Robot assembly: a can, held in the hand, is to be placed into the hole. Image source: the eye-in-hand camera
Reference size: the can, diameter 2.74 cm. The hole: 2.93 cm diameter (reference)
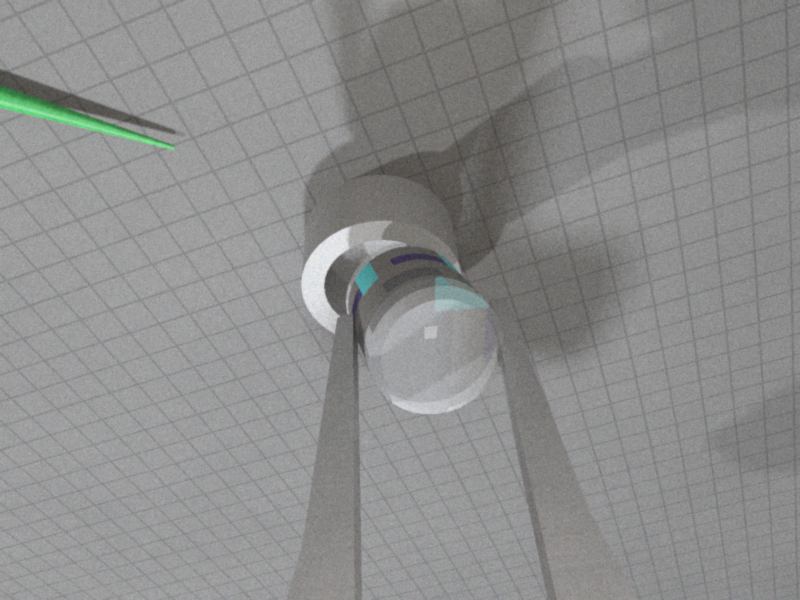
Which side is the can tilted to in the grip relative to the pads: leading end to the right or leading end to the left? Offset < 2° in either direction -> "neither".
Left

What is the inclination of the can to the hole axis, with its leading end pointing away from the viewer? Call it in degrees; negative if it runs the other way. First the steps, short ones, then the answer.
Leading end at (402, 295)
30 mm back along its center line: (432, 344)
If it were straight, that would be at (409, 389)
The difference has a component of 35.0 px toward the viewer
At about 3.41 px/mm, that's 35.0 / 3.41 = 10.3 mm
Its back end leans asin(10.3 / 30) = 20° that way, so its leading end points away from the viewer
=> 20

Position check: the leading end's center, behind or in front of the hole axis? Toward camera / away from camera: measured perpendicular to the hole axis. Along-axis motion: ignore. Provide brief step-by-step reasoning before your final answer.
Leading end at (402, 295), hole at (382, 286)
Gap along the axis ≈ 10.3 mm
Pushed straight in, it lands at (399, 269)
Its miss has a component of 16.5 px toward the viewer
Scale that way ≈ 3.1 px/mm
Offset = 16.5 / 3.1 = 5.3 mm
=> In front
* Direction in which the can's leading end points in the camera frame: [-0.20, -0.33, 0.92]
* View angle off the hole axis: 40°
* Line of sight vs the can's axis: 23°
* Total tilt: 23°
